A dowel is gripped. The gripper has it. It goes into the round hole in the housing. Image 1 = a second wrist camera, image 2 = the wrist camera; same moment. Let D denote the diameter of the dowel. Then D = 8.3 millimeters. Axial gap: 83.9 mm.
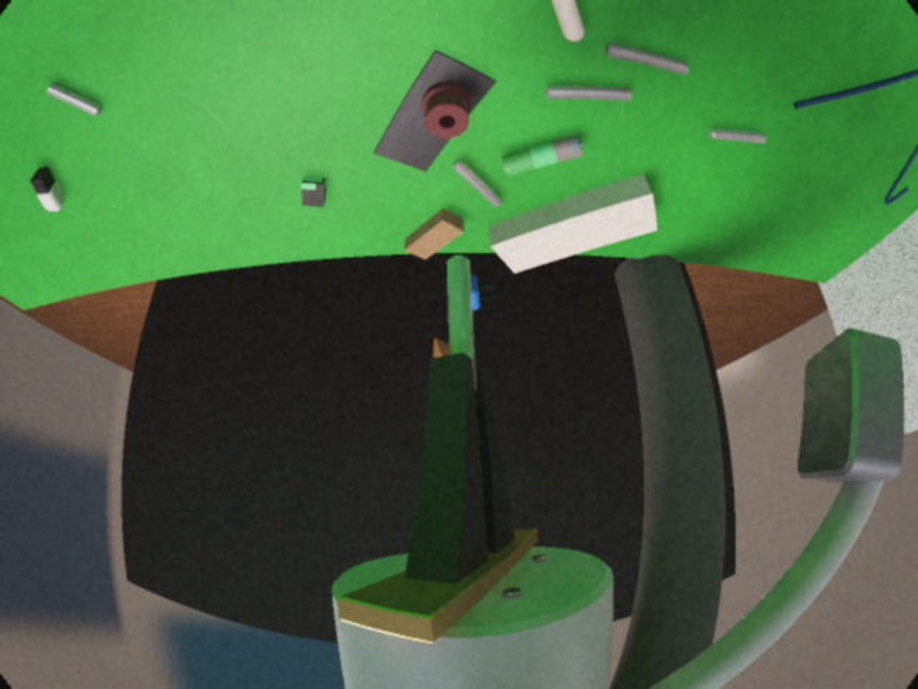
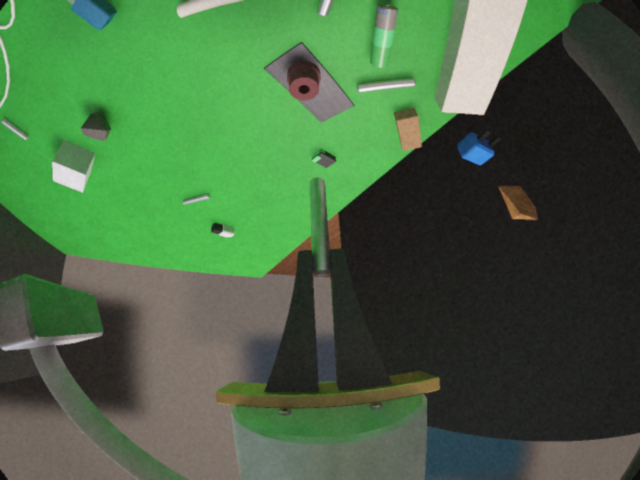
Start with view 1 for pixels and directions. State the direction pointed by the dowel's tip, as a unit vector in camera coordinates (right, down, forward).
[-0.04, -0.94, 0.35]

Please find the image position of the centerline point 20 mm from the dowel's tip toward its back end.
(460,307)

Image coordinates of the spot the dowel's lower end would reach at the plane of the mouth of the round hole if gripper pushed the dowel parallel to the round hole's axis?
(451,130)

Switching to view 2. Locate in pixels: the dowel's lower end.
(316,180)

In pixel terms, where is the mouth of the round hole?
(304,89)

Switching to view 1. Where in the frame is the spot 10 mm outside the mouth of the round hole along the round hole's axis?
(447,132)

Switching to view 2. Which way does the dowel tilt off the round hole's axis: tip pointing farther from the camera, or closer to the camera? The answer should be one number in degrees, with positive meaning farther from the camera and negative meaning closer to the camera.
-1

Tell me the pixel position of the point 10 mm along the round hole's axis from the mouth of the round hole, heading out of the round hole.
(304,97)

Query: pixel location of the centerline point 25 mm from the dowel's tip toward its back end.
(319,222)

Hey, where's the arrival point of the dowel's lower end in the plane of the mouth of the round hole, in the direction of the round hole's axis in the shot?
(311,89)

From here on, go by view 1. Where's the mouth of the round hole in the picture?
(447,122)

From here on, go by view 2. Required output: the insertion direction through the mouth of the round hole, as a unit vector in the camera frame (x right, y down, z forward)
[-0.05, -0.94, 0.35]

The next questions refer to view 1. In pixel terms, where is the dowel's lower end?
(458,259)
